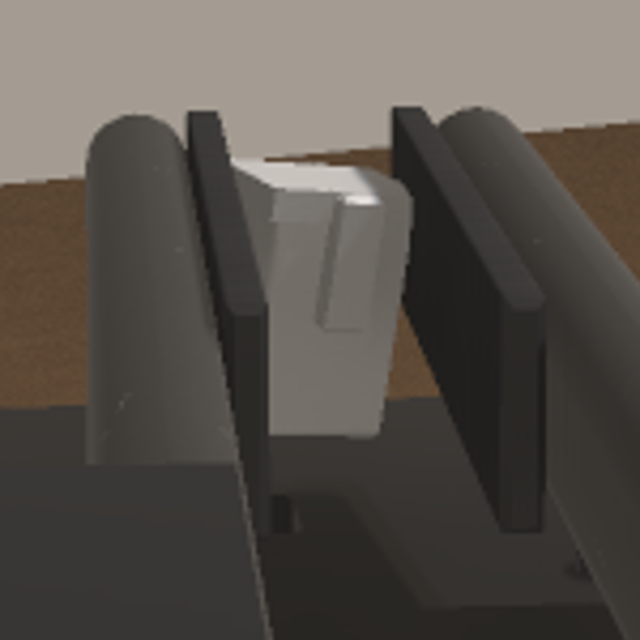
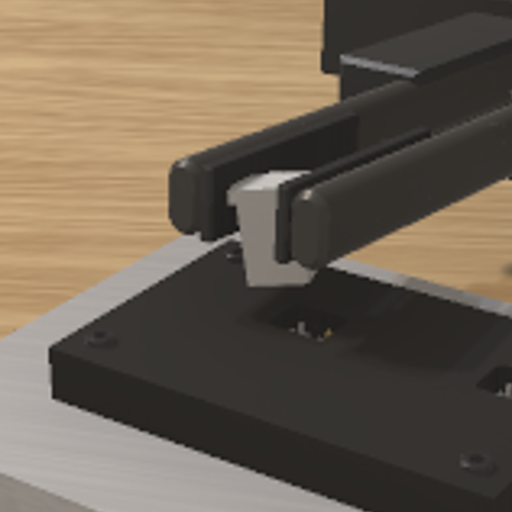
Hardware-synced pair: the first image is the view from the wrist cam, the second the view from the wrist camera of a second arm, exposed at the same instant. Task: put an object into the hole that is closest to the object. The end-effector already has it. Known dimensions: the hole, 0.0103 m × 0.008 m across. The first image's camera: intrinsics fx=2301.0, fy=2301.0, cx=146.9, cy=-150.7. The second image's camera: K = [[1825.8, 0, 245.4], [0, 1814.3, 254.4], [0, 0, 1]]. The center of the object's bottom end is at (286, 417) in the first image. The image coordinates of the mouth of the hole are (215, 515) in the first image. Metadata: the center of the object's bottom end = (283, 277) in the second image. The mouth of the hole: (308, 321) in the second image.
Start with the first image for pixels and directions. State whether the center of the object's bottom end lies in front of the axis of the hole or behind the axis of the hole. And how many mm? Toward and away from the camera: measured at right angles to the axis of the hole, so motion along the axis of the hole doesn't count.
0.2 mm behind
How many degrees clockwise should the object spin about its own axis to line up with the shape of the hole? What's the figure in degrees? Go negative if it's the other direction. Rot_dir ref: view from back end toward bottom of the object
+23
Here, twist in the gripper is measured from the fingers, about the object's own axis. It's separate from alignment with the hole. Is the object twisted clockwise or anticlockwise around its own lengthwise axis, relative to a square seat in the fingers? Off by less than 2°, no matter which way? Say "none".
Anticlockwise
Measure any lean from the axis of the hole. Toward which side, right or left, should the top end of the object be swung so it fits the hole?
left
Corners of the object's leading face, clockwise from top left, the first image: (192, 396), (325, 399), (383, 438), (245, 436)
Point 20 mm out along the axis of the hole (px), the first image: (210, 199)
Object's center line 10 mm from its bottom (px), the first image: (311, 262)
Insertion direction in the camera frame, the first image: [0.02, 1.00, 0.01]
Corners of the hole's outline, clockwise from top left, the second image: (265, 323), (295, 303), (351, 319), (322, 340)
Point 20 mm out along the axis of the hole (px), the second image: (307, 201)
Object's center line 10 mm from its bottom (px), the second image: (274, 215)
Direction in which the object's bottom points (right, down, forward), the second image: [0.14, 0.94, 0.30]
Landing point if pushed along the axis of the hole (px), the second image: (284, 313)
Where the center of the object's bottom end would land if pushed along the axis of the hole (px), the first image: (288, 514)
